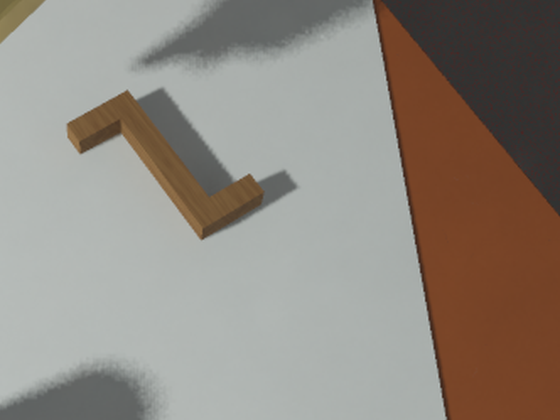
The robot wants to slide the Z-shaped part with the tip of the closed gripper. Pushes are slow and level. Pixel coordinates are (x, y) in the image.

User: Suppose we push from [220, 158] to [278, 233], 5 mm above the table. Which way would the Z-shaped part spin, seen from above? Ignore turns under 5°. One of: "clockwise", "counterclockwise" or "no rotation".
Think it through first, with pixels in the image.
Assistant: In the image, it goes mostly down.
The center of mass is at [163, 163].
The push's line passes right of the center of mass.
Pushing down, right of the center of mass, turns it clockwise.
Answer: clockwise
